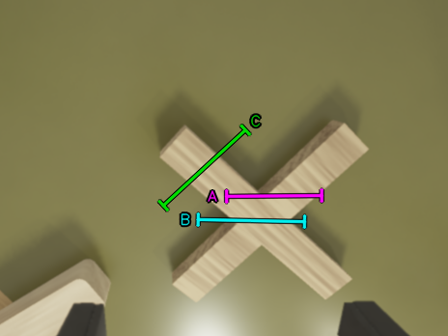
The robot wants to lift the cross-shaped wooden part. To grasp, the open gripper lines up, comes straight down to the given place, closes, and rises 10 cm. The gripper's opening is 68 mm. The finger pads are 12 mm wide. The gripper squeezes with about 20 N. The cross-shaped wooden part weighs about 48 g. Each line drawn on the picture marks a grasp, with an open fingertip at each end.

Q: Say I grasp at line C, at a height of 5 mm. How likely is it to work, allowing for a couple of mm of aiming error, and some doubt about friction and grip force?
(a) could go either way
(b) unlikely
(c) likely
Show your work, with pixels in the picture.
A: Open fingertips: [163, 205] and [245, 130]
Way in: clear.
The fingers overlap it by 9 mm from their tips.
Width at the pads: 22 mm
Once gripped, the pads press on it head-on.
Weight: about 48 g
Center of mass: [259, 217], 49 mm horizontally from the middle of where it's gripped
The pads can hold that.
Answer: c
